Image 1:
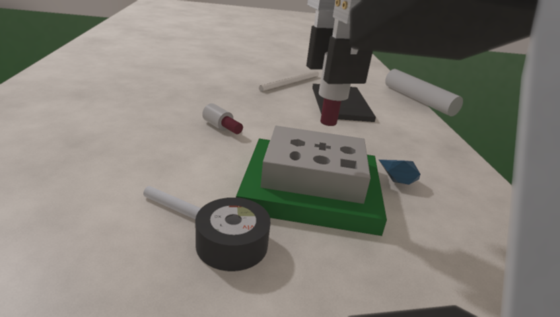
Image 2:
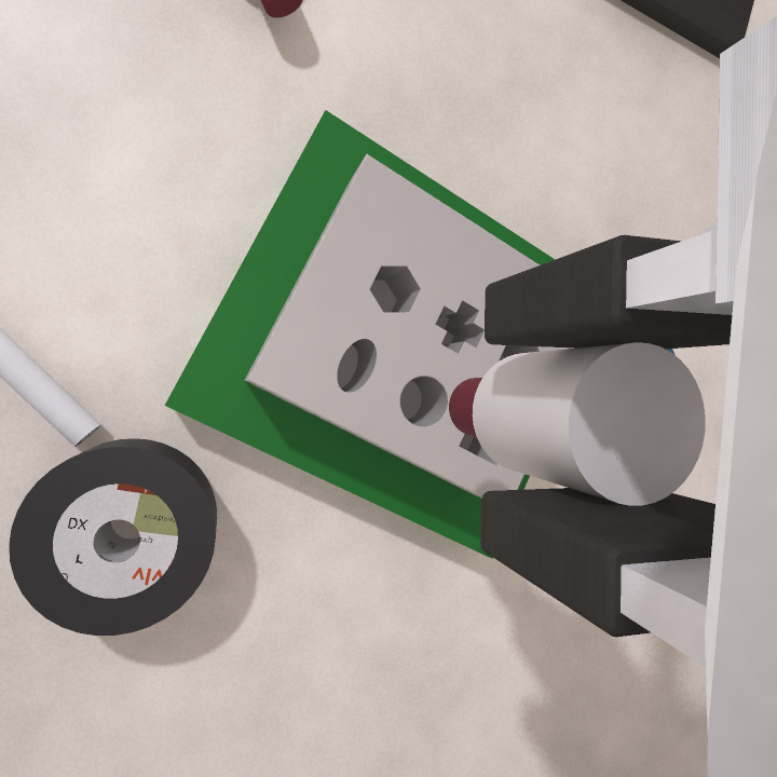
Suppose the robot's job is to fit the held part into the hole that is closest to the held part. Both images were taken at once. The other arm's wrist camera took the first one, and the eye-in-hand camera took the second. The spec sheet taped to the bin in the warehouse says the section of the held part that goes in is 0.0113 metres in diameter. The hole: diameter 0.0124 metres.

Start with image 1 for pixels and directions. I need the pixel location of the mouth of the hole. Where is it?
(321, 159)
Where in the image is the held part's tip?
(328, 122)
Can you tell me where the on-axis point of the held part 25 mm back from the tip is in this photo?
(334, 87)
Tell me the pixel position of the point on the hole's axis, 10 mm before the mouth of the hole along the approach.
(324, 147)
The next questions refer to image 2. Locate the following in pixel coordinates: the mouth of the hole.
(424, 401)
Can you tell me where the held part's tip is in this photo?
(474, 406)
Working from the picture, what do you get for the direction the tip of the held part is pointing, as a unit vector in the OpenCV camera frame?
[-0.27, 0.00, 0.96]
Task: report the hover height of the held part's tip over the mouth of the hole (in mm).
29 mm
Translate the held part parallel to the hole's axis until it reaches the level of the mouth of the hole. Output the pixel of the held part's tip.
(424, 401)
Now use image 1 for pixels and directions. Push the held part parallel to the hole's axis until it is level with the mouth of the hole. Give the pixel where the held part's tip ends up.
(321, 159)
